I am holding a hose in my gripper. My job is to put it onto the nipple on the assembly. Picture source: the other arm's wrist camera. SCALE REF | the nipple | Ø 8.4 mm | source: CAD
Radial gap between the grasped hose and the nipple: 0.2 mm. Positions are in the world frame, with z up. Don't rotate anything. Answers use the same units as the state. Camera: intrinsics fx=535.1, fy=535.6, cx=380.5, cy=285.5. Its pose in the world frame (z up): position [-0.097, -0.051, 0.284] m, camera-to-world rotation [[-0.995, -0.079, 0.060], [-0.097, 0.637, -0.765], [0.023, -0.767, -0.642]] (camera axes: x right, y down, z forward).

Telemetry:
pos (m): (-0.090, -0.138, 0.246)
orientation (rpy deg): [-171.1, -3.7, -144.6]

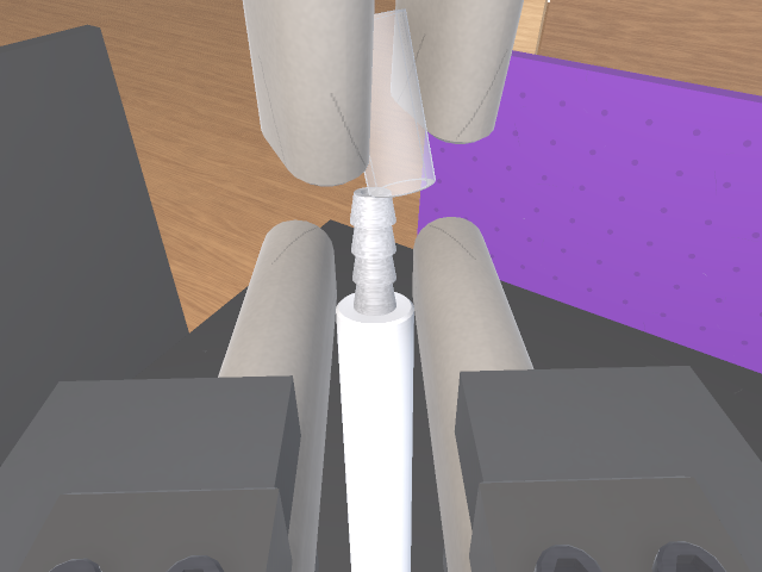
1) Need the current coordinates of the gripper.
(-0.090, -0.138, 0.246)
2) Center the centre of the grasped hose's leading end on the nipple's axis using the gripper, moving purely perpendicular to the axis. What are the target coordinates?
(-0.085, -0.140, 0.245)
